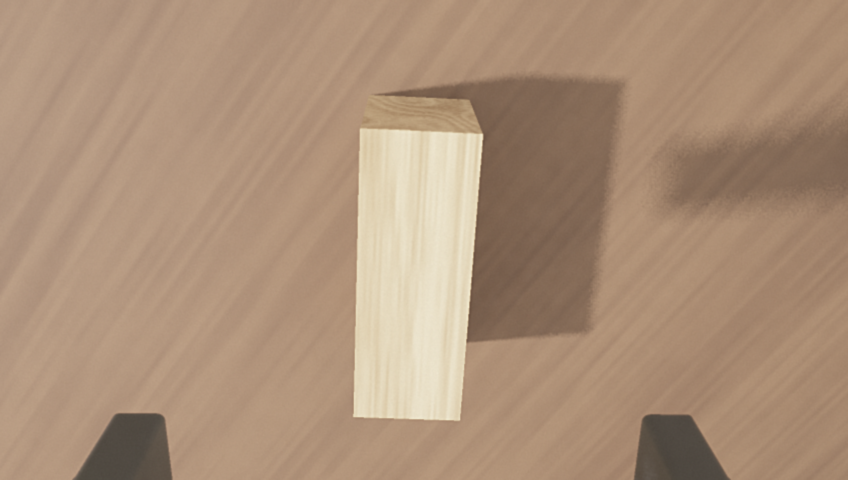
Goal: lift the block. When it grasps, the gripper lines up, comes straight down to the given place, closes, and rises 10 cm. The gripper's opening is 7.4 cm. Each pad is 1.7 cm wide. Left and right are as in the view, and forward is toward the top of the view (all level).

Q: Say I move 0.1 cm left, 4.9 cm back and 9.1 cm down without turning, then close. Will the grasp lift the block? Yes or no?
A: No
